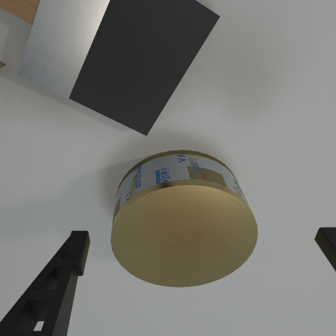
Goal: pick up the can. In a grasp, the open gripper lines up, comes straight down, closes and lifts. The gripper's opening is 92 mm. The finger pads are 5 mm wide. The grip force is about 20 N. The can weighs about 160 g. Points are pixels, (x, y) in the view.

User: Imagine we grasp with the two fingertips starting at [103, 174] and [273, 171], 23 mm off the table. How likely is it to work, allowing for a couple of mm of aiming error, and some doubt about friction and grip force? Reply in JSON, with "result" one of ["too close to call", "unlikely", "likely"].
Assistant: {"result": "unlikely"}
